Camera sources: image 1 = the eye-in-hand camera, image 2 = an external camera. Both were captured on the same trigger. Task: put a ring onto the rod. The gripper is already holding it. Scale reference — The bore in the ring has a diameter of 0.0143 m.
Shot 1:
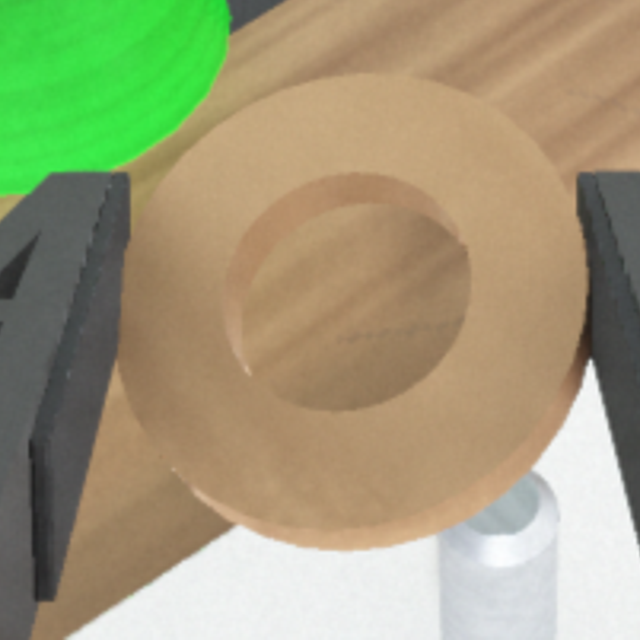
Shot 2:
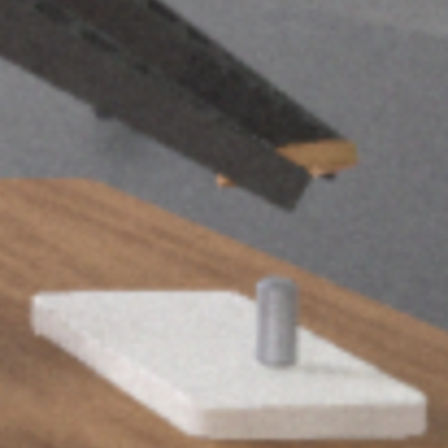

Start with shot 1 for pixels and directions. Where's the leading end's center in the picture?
(361, 316)

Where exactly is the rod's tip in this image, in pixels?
(497, 500)

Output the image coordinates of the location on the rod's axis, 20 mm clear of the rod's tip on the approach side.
(497, 297)

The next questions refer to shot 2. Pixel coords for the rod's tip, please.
(277, 279)

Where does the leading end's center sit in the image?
(288, 174)

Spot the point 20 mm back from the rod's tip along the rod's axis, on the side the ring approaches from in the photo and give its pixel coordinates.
(280, 175)

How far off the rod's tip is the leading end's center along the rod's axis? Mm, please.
19.1 mm

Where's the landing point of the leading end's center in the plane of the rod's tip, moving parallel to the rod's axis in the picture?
(286, 272)

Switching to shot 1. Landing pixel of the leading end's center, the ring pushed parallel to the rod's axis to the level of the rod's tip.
(374, 508)

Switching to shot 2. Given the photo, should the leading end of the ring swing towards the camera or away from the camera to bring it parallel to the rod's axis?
away

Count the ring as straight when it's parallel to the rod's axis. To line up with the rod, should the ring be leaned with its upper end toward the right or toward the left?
Its upper end should be leaned toward the right.

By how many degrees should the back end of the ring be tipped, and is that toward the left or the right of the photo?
12°, toward the right.

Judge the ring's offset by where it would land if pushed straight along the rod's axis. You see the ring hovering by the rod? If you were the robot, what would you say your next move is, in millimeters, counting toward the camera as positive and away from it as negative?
+7.6 mm

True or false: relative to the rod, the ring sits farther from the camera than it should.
True

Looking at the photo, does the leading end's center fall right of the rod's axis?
yes
